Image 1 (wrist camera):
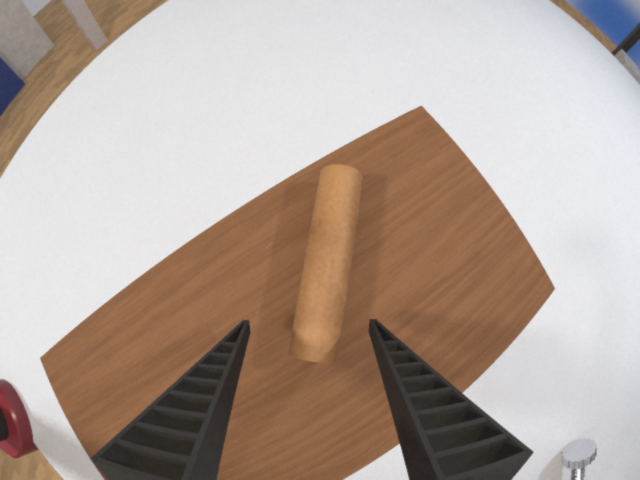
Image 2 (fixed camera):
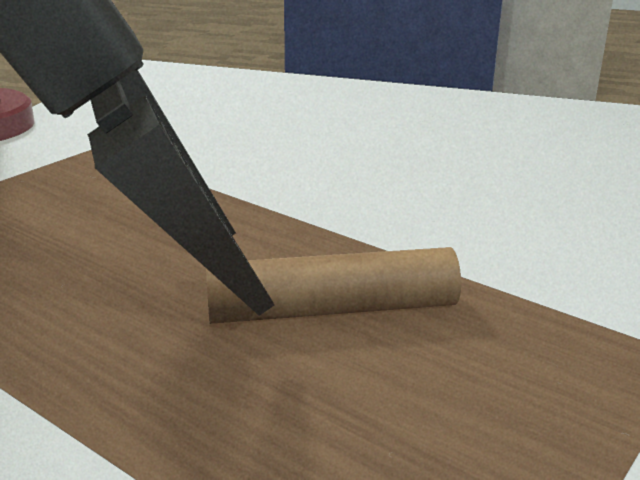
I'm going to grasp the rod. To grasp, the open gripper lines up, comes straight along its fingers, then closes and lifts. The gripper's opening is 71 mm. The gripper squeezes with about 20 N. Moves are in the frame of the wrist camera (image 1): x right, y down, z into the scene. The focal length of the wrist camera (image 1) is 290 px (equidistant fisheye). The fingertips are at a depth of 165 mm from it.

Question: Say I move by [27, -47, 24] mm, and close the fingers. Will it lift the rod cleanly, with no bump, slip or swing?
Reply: Yes
